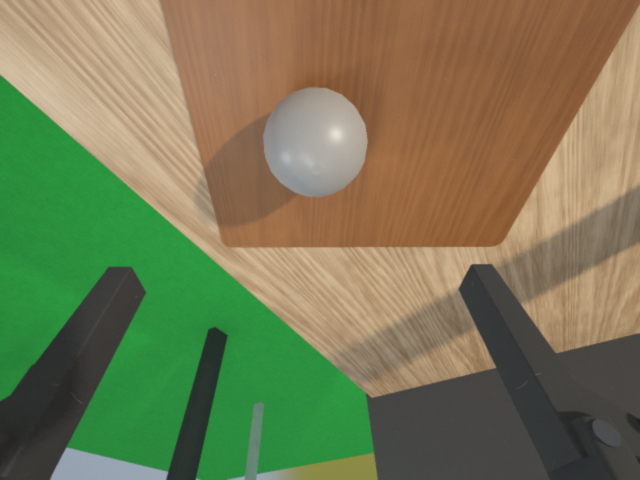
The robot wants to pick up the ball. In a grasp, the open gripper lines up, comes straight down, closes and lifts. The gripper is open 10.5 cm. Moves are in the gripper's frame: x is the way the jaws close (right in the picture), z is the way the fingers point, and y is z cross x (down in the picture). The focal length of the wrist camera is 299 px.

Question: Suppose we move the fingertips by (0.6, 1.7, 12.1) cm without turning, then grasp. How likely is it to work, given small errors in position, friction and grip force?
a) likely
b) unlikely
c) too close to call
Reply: c
